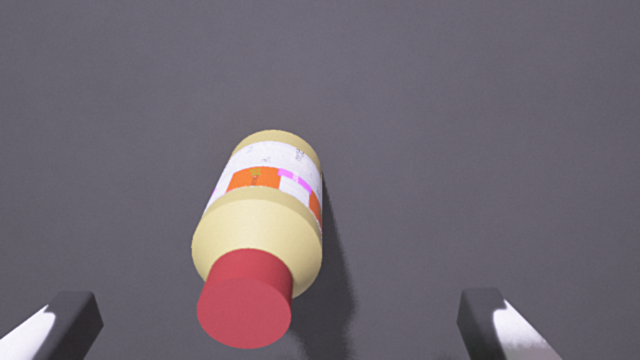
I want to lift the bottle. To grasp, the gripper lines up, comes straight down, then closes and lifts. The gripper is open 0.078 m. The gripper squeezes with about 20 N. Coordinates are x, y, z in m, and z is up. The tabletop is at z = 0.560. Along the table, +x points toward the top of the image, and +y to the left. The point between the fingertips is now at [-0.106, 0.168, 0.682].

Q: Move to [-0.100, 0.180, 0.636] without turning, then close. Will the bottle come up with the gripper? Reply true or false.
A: false

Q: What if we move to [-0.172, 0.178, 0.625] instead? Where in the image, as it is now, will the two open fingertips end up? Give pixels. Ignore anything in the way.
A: [176, 332] and [369, 331]

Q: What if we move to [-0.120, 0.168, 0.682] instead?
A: [113, 353] and [449, 351]

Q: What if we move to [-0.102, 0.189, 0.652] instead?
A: [70, 219] and [353, 216]

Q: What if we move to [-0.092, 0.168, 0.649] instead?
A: [143, 182] and [431, 179]

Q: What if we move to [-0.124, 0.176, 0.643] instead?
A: [141, 264] and [387, 262]
